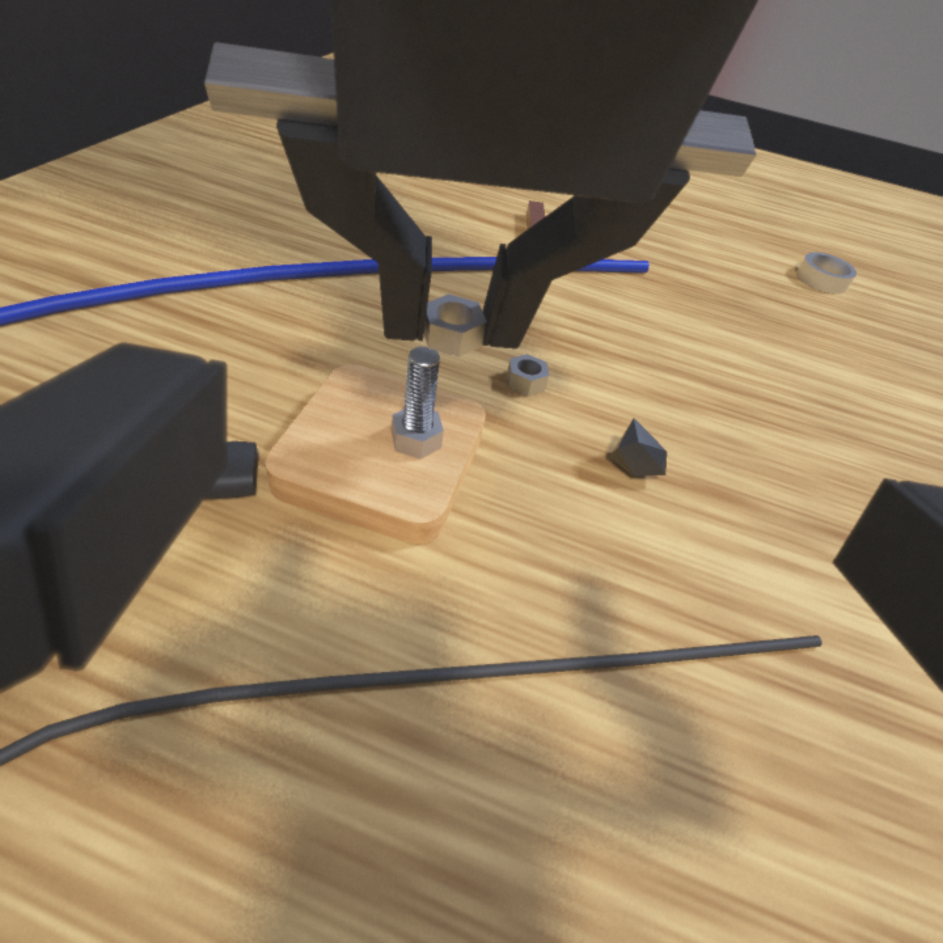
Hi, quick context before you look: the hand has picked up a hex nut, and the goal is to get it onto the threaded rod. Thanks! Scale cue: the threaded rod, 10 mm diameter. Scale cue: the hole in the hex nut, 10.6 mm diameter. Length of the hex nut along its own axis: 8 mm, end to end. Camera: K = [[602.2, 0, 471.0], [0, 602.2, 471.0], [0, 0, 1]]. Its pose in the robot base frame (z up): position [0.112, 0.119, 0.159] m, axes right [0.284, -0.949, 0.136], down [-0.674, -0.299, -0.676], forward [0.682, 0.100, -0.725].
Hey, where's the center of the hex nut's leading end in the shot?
[452, 337]
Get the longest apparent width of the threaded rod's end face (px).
32 px
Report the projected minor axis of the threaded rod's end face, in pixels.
19 px
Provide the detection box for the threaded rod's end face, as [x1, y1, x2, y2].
[408, 345, 440, 364]
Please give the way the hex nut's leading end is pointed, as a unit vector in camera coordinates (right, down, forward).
[-0.13, 0.64, 0.75]
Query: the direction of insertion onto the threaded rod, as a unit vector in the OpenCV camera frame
[-0.14, 0.68, 0.72]
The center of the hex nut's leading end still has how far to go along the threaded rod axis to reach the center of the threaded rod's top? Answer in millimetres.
9.3 mm
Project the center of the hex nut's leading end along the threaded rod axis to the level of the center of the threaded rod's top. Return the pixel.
[448, 363]
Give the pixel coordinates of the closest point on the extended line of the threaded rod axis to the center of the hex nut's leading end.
[427, 329]
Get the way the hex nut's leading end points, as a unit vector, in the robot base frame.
[0.04, 0.00, -1.00]
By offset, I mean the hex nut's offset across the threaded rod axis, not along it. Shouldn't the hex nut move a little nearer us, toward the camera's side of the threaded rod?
No
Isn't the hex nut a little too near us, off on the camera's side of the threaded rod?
Yes
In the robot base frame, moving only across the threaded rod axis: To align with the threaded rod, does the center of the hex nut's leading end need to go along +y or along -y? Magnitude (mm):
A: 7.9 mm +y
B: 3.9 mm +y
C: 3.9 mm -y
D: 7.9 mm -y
A
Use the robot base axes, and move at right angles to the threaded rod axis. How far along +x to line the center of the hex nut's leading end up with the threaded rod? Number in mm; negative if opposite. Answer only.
0.5
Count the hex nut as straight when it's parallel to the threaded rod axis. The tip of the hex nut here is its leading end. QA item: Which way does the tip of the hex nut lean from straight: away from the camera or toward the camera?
The tip leans 2.5° away from the camera.
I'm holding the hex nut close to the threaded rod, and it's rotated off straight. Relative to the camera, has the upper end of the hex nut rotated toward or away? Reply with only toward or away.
toward
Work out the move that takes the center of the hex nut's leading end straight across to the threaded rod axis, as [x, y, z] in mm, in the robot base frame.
[0.5, 7.9, 0.0]
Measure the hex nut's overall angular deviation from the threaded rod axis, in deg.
2.5 degrees
